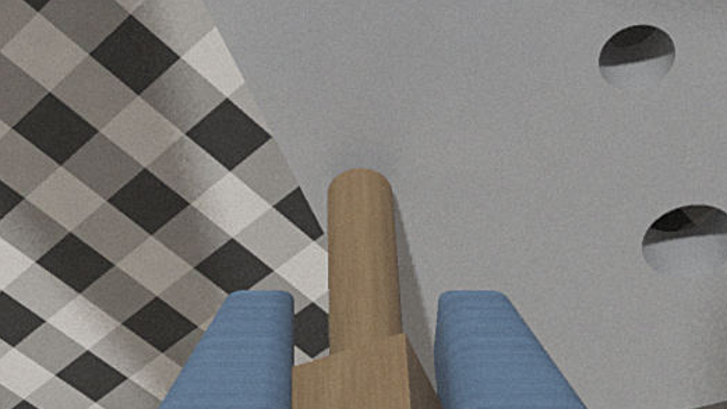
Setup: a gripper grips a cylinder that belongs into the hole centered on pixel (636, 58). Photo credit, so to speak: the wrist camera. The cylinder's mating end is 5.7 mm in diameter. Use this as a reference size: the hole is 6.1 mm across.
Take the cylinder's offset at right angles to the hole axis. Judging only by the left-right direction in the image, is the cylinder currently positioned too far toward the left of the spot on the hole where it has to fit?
Yes

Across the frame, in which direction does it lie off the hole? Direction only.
left

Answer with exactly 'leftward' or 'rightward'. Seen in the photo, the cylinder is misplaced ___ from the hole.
leftward

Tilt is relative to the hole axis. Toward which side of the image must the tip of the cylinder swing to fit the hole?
Right

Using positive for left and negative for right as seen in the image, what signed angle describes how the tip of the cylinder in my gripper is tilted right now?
2°

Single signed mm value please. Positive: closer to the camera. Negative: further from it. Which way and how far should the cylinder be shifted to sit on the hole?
8.6

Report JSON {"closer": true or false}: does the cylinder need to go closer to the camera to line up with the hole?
{"closer": true}
